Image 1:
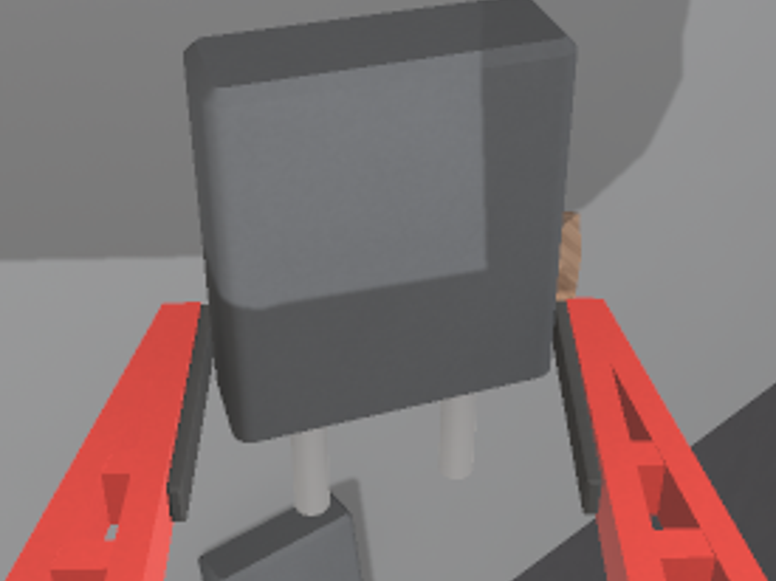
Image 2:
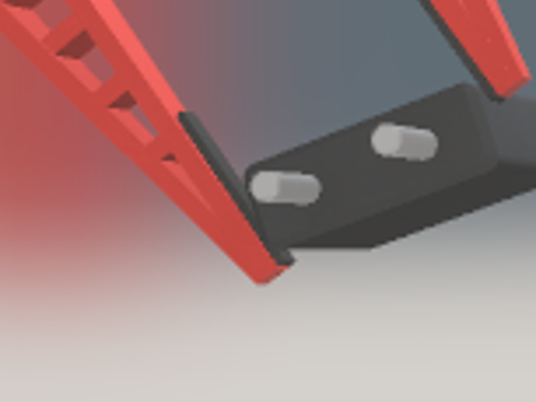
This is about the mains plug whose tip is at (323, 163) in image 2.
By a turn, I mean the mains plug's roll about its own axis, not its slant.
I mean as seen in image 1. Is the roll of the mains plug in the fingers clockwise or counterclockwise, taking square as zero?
counterclockwise

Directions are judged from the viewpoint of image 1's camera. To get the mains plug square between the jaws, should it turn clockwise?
yes

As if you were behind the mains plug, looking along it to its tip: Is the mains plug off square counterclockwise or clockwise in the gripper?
counterclockwise

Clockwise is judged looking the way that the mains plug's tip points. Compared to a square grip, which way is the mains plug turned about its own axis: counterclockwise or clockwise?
counterclockwise
